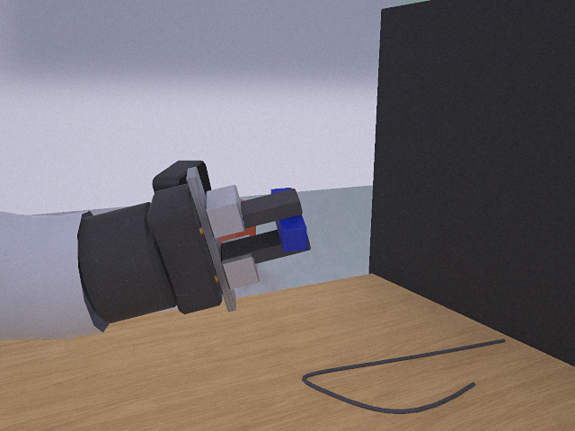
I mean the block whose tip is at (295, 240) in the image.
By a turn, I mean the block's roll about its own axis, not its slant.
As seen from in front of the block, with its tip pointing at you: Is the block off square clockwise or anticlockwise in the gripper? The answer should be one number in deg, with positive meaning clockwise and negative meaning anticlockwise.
10
